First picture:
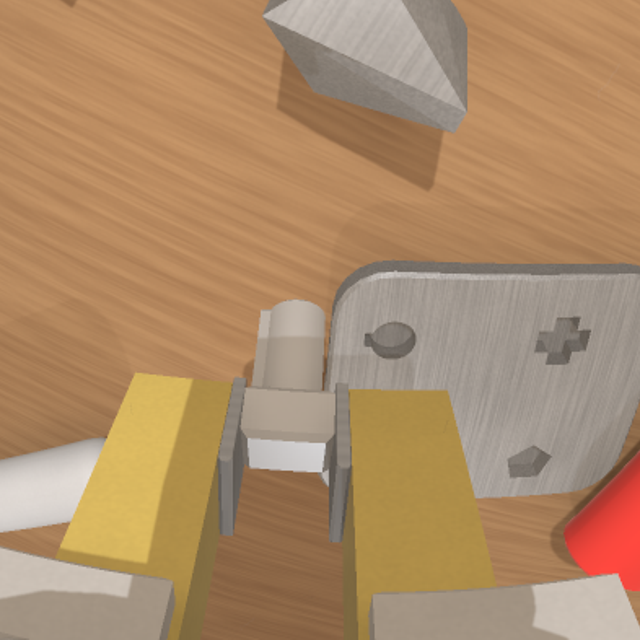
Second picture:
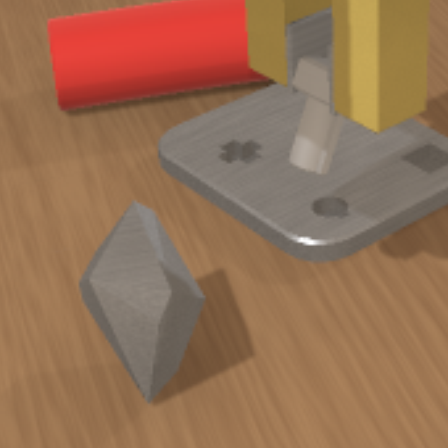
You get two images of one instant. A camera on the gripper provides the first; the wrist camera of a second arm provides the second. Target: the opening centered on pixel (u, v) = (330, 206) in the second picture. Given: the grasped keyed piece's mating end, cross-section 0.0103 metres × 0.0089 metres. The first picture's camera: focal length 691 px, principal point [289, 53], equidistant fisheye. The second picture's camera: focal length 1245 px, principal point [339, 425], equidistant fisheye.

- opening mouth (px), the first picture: [393, 340]
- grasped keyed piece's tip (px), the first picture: [297, 313]
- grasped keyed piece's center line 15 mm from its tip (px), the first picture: [291, 392]
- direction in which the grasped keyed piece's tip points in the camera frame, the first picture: [0.07, -0.53, 0.84]
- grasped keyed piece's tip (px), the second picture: [306, 166]
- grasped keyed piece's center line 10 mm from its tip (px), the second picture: [318, 127]
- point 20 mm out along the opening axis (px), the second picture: [328, 144]
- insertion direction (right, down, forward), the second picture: [0.01, 0.72, 0.69]
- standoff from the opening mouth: 33.7 mm
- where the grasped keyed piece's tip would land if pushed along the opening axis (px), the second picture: [309, 280]
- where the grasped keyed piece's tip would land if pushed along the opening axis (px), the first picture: [303, 231]

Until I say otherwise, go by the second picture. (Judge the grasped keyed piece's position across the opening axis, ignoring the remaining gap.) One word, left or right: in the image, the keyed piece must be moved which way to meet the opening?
right

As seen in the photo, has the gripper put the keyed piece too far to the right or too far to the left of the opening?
It has put it too far to the left.

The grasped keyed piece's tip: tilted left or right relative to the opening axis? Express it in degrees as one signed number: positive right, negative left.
-18

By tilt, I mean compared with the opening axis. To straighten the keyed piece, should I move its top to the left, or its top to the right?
Top to the left

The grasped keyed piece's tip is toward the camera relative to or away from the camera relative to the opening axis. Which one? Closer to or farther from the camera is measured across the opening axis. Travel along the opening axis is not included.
toward

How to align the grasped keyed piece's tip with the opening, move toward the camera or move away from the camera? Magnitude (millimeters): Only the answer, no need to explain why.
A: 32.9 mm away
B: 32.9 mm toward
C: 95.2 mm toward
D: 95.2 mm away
A

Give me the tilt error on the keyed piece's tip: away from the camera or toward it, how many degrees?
Toward the camera, 16°

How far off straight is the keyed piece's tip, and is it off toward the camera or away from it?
16°, toward the camera

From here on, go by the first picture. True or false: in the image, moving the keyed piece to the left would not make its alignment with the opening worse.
False

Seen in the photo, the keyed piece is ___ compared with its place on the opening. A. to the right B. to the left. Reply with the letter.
B

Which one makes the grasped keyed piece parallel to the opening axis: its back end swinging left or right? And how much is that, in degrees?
right, 4°

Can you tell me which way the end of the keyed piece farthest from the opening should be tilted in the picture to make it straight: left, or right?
Right
